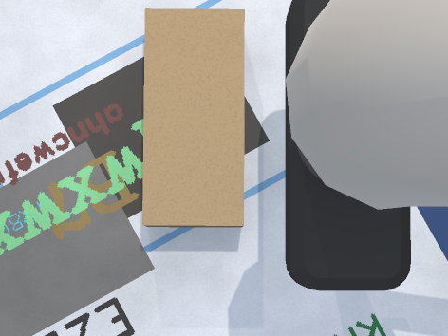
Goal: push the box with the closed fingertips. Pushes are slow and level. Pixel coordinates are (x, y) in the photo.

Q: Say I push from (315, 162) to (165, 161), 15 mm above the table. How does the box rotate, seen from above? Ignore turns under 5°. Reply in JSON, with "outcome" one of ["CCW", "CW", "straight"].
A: {"outcome": "CW"}
